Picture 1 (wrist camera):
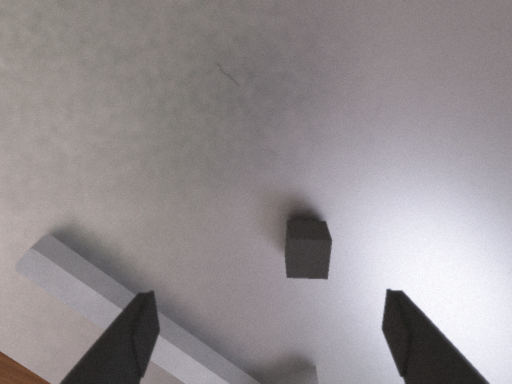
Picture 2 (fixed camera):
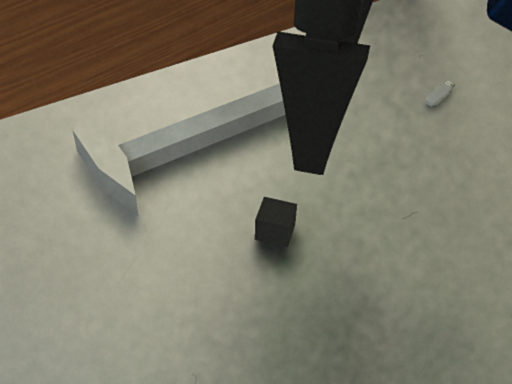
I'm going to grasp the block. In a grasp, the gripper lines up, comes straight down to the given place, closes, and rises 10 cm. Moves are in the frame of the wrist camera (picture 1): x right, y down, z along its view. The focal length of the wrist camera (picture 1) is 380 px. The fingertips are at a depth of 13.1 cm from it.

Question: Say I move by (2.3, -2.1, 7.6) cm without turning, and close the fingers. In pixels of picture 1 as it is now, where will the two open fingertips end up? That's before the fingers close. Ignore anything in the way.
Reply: (235, 229) and (379, 227)

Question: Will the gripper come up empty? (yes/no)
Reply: no

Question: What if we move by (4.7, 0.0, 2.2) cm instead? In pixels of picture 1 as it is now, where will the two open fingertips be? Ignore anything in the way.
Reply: (287, 293) and (482, 292)

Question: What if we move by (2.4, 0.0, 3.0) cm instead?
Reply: (232, 288) and (416, 286)

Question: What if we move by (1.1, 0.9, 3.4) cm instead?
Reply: (201, 306) and (381, 305)
